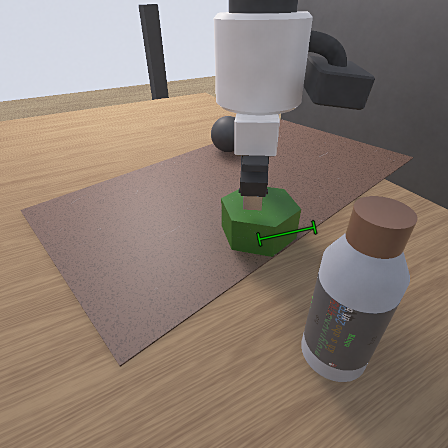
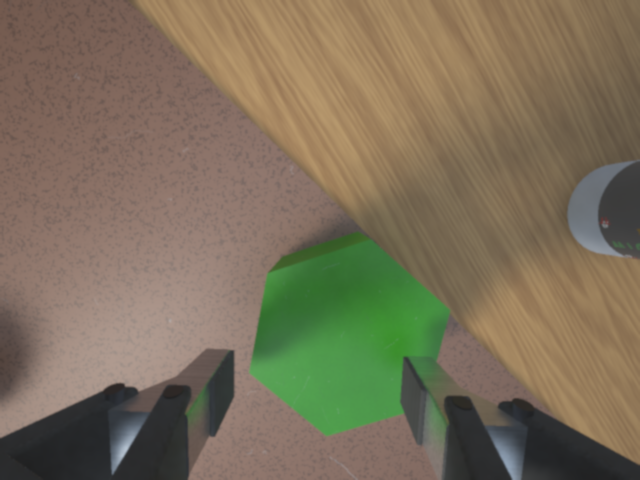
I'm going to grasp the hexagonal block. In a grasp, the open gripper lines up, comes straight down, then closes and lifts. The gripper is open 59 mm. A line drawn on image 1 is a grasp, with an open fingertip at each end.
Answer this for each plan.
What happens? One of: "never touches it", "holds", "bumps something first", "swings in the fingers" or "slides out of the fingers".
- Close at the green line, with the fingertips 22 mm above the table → bumps something first
